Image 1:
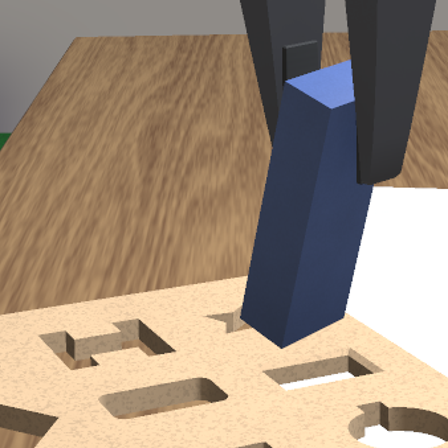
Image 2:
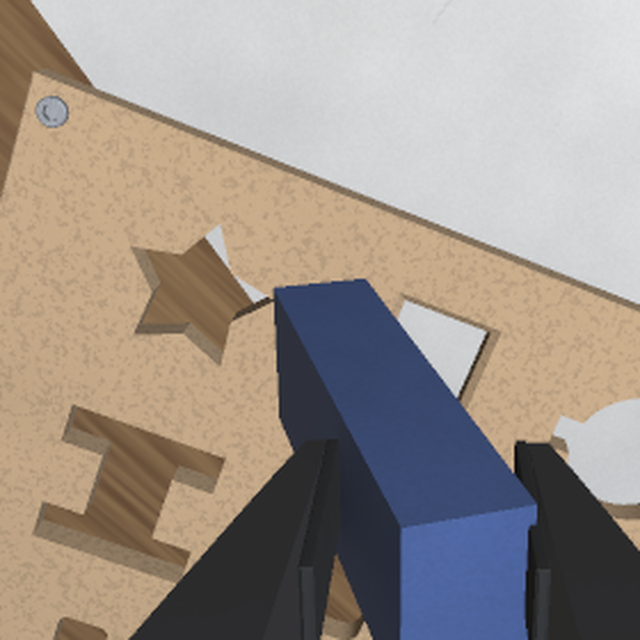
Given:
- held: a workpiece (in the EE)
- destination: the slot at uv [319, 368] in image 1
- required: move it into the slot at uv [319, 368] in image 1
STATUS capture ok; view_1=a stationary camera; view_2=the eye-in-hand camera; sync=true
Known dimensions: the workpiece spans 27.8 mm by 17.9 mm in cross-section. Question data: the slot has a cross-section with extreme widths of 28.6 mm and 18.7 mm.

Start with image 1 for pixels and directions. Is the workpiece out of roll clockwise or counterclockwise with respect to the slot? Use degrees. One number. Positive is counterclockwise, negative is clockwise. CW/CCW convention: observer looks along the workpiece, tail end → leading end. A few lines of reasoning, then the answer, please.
Across its leading end, its midline runs from (271, 303) to (313, 333)
Matched to the slot, that would run from (280, 300) to (304, 336)
So it's rolled about 22° counterclockwise
=> 22
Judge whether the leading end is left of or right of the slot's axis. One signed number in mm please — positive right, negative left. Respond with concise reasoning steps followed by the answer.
Leading end at (292, 318), slot at (319, 368)
Gap along the axis ≈ 8.2 mm
Pushed straight in, it lands at (292, 343)
Its miss has a component of 26.3 px left
Scale that way ≈ 3.35 px/mm
Offset = 26.3 / 3.35 = 7.9 mm
=> -7.9
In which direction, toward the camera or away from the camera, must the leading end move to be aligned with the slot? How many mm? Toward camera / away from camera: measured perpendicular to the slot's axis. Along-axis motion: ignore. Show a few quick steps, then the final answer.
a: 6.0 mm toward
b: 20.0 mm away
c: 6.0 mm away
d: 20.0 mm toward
Image 1: leading end at (292, 318), slot at (319, 368)
Image 2: leading end at (321, 349), slot at (421, 380)
Let g be the gap along the axis, d the offset away from image 1's camera, and s the offset to the right in image 1
s ≈ -7.8 mm
In image 1 it looks 14.9 mm out along the axis: 0.93 g + 0.36 d = 14.9
In image 2 it looks -5.3 mm out along the axis: 0.37 g - 0.67 d - 0.65 s = -5.3
Solving: g = 8.3 mm, d = 20.0 mm
=> d
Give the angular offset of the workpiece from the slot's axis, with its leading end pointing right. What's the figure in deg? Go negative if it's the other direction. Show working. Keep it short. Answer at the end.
Leading end at (292, 318)
50 mm back along its center line: (321, 179)
If it were straight, that would be at (289, 158)
The difference has a component of 31.0 px right
At about 3.39 px/mm, that's 31.0 / 3.39 = 9.1 mm
Its tail end leans asin(9.1 / 50) = 10° that way, so its leading end points left
=> -10
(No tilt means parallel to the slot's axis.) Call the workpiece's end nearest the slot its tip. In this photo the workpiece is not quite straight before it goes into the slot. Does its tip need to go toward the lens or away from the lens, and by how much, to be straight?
Toward the lens, 16°
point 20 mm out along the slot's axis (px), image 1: (318, 302)
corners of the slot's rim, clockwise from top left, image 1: (261, 365), (347, 349), (377, 370), (288, 387)
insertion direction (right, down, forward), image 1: [0.02, 0.99, 0.15]
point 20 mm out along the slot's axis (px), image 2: (420, 420)
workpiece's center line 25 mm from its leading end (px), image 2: (354, 407)
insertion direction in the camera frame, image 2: [0.00, -0.36, 0.93]
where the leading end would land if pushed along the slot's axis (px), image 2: (325, 335)
